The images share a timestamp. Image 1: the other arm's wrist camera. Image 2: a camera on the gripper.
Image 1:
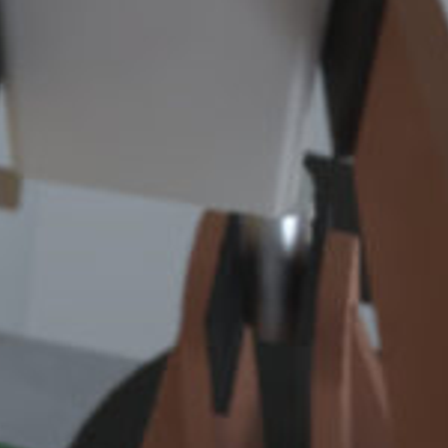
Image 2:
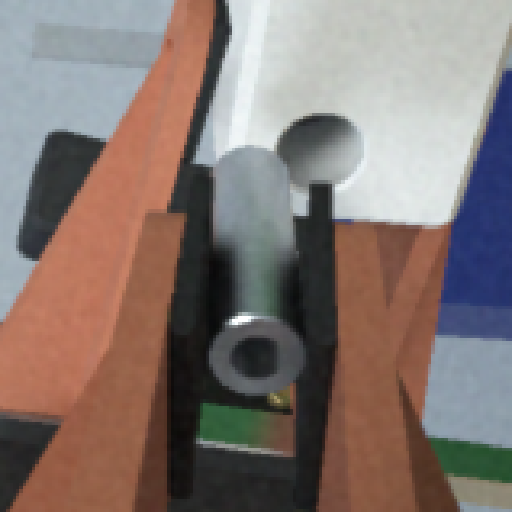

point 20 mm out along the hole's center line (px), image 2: (352, 268)
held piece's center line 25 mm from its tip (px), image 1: (273, 302)
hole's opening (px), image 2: (320, 154)
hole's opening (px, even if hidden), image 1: (196, 134)
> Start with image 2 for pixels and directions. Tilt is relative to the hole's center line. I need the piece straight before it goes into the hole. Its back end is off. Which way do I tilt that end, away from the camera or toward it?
Away from the camera.
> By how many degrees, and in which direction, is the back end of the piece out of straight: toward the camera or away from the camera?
4.0°, toward the camera
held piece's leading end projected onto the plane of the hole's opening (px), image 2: (242, 135)
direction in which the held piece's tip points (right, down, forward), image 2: [0.02, -0.47, 0.88]
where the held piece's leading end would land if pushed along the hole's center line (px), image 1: (284, 134)
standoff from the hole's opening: 9 mm
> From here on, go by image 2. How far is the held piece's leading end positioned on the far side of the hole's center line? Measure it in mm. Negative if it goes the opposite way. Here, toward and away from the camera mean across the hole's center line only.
-5
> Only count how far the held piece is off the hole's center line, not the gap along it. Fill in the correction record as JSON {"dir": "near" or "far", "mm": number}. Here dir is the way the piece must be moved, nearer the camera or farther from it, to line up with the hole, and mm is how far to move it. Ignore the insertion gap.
{"dir": "far", "mm": 5}
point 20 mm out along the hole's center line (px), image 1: (189, 245)
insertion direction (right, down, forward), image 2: [-0.05, -0.52, 0.85]
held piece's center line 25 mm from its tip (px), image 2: (256, 339)
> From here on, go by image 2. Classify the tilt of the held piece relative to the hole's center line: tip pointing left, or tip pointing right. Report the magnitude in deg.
right, 3.1°
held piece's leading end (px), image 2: (249, 179)
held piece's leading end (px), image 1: (276, 186)
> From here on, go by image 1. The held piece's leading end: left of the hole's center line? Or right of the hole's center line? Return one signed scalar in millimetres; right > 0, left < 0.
9
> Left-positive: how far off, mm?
-9 mm
